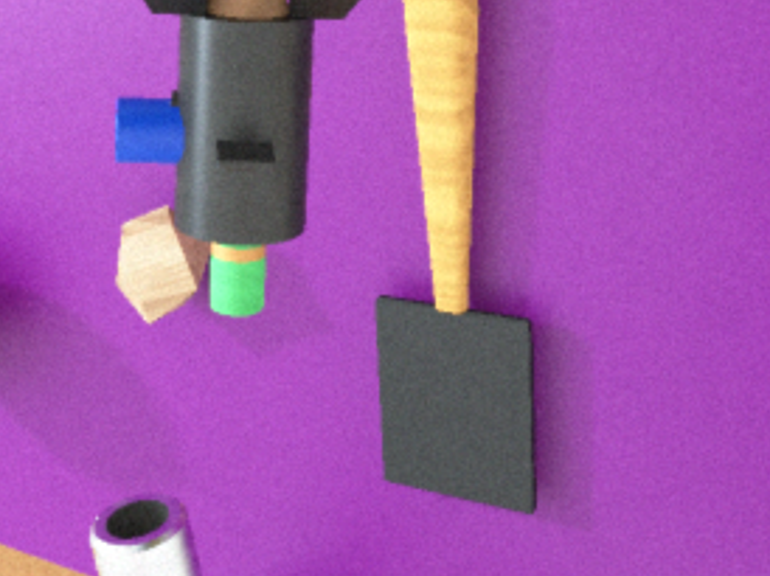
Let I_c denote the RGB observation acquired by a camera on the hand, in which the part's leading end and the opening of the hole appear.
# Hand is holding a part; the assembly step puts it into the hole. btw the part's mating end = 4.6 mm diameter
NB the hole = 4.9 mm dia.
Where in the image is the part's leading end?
(236, 306)
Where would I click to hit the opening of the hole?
(137, 518)
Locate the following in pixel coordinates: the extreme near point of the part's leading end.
(240, 316)
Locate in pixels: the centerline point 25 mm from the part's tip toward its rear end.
(247, 18)
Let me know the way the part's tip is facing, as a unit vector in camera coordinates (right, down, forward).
[-0.03, 0.98, 0.18]
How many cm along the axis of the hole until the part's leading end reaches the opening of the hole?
0.69 cm
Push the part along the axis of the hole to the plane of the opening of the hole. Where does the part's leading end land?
(252, 378)
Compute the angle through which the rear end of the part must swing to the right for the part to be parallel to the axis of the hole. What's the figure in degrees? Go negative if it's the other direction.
-14
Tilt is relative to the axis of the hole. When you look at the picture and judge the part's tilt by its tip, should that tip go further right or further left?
The tip should go further right.
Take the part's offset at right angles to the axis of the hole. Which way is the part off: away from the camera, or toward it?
away
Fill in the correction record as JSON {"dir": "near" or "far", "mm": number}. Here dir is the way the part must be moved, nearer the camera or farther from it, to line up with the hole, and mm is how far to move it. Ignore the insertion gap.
{"dir": "near", "mm": 16.9}
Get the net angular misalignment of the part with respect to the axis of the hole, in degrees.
14 degrees
